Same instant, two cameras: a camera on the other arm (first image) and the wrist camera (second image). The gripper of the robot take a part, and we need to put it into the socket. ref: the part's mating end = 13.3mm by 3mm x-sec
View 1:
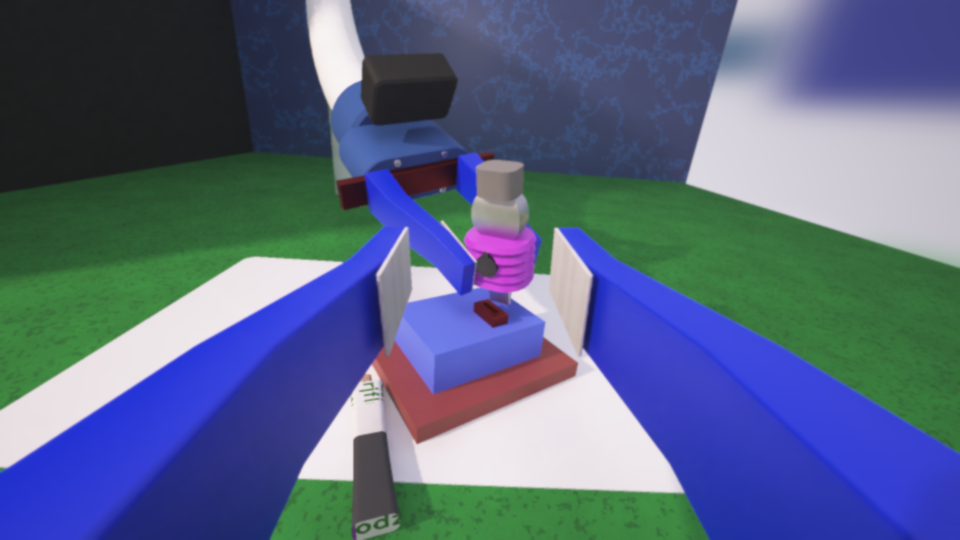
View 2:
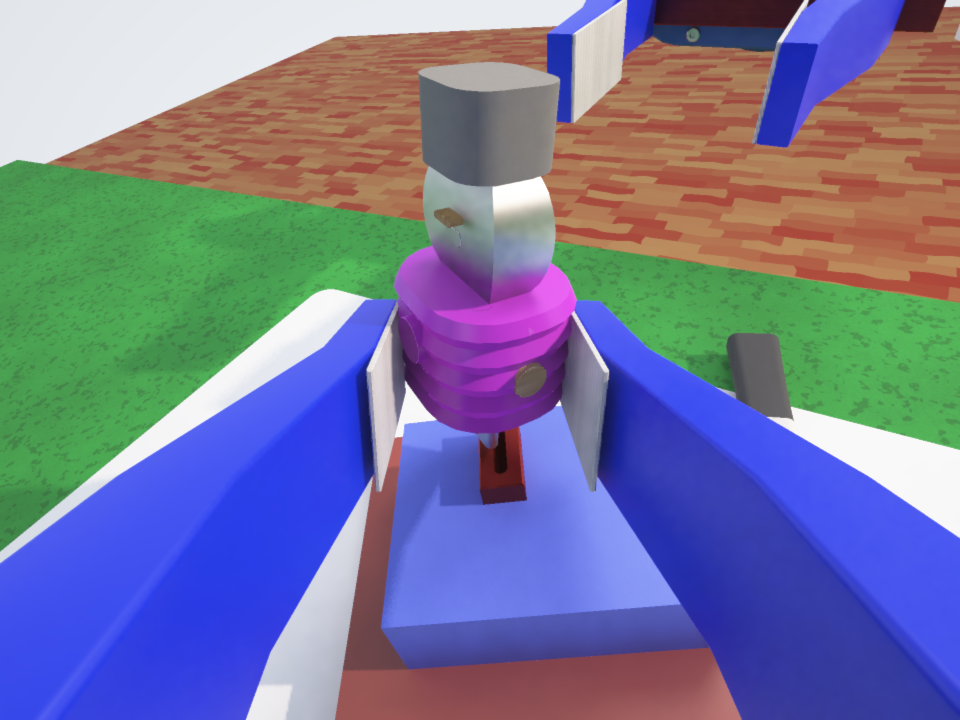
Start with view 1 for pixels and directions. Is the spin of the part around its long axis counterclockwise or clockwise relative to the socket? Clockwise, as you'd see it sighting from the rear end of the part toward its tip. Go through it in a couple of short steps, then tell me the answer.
Across its tip, its midline runs from x=490, y=298 to x=510, y=303
Matched to the socket, that would run from x=493, y=296 to x=506, y=306
So it's rolled about 30° counterclockwise
=> counterclockwise
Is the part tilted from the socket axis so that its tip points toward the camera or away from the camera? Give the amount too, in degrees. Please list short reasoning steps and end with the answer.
If it were straight, the part would be seen about 63° from end-on
It's seen about 54° from end-on
Its rear end leans 63 - 54 = 9° toward the camera, so its tip points away from the camera
=> away, 9°
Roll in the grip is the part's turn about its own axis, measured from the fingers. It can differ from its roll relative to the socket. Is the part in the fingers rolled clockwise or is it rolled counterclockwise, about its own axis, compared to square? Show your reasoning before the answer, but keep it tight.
Across its tip, its midline runs from x=490, y=298 to x=510, y=303
Square in the fingers, that would run from x=493, y=296 to x=506, y=306
So it's rolled about 30° counterclockwise
=> counterclockwise
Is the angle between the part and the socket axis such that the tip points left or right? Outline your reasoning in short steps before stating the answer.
Tip at x=500, y=301
50 mm back along its center line: x=500, y=220
If it were straight, that would be at x=509, y=215
The difference has a component of 8.7 px left
At about 1.97 px/mm, that's 8.7 / 1.97 = 4.4 mm
Its rear end leans asin(4.4 / 50) = 5° that way, so its tip points right
=> right
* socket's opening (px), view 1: x=491, y=307
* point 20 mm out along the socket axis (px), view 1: x=494, y=275
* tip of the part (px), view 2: x=480, y=431
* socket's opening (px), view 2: x=499, y=450
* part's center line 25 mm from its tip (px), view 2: x=482, y=347
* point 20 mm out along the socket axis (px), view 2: x=487, y=393
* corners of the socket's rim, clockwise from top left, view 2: x=492, y=430, x=504, y=428, x=507, y=472, x=493, y=474
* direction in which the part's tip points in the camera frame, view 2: [-0.01, 0.79, 0.61]
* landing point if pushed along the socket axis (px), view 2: x=483, y=443
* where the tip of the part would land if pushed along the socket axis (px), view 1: x=499, y=308
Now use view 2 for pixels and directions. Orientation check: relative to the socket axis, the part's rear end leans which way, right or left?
right
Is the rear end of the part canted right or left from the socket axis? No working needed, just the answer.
right
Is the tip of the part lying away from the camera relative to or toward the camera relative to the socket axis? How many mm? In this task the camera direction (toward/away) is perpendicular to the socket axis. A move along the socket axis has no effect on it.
away, 3.2 mm
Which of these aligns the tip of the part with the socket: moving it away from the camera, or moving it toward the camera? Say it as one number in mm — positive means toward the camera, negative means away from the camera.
3.2
